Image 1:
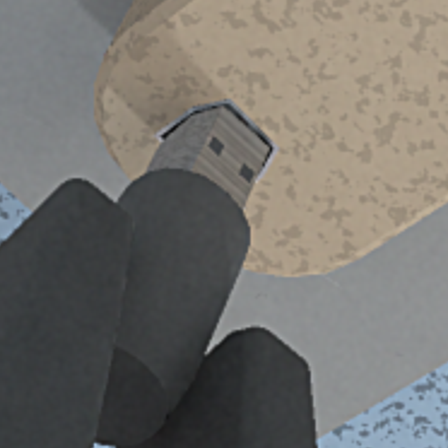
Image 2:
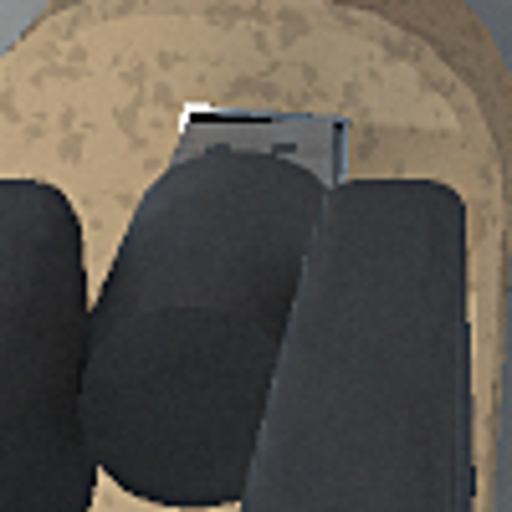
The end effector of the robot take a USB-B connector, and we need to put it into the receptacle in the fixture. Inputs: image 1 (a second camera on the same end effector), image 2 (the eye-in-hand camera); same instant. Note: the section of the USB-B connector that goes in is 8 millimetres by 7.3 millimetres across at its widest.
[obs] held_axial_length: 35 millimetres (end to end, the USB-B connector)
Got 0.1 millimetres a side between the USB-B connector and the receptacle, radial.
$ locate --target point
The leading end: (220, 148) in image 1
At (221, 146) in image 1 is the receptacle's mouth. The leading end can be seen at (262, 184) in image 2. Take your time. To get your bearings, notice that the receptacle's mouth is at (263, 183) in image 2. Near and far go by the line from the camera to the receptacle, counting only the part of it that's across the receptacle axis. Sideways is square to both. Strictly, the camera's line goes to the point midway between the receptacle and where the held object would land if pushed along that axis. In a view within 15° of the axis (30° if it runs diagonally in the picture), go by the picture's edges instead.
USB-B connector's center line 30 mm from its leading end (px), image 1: (122, 353)
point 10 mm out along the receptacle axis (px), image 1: (195, 211)
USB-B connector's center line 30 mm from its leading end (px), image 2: (203, 370)
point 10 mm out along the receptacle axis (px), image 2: (238, 238)
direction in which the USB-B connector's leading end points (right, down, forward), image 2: [-0.04, -0.25, 0.97]
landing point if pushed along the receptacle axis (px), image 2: (263, 183)
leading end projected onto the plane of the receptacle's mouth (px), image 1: (221, 146)
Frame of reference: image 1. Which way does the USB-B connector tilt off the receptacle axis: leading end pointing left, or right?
right
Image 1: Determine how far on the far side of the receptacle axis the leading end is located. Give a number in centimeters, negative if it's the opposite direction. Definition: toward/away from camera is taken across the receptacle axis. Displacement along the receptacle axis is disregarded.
0.0
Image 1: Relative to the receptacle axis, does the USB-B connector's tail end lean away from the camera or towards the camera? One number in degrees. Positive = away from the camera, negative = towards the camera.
-1
